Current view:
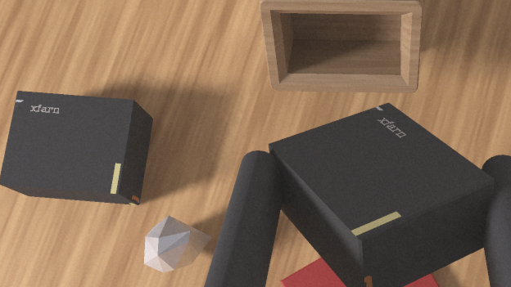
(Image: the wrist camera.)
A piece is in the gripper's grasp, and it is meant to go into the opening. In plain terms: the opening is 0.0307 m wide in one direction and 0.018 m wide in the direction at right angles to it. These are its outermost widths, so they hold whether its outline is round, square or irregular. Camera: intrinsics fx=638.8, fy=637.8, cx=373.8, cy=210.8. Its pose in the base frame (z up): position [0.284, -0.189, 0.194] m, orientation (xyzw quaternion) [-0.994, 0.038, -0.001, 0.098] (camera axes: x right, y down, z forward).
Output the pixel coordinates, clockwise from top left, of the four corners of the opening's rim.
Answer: [279, 17], [403, 19], [401, 79], [286, 77]

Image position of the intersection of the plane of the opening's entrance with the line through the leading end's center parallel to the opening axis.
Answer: [342, 50]

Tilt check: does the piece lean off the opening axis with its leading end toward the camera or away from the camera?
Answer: away

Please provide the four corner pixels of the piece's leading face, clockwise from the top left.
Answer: [269, 144], [386, 103], [387, 161], [279, 203]

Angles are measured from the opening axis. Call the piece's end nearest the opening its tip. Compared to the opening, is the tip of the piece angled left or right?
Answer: Left.

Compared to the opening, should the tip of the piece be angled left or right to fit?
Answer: Right.

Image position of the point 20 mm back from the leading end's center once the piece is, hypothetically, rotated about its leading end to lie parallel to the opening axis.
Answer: [326, 223]

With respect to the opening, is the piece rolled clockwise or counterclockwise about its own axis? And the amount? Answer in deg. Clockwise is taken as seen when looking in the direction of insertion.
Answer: 0 degrees

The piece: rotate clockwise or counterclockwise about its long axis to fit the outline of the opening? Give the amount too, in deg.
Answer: 0 degrees

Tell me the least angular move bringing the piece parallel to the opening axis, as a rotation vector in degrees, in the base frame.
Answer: [8, -18, -28]

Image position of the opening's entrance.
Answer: [342, 49]

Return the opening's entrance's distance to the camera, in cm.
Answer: 16.9 cm

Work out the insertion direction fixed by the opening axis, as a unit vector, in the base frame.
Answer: [0.08, 0.85, -0.52]

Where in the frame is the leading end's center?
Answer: [333, 153]

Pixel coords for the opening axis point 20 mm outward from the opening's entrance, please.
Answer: [338, 97]

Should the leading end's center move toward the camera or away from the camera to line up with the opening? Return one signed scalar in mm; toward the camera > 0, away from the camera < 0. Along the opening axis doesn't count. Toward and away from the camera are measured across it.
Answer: 0.4

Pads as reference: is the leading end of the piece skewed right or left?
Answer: left

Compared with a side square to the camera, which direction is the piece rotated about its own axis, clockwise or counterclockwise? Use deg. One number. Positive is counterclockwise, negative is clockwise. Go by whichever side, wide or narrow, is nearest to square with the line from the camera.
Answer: -34
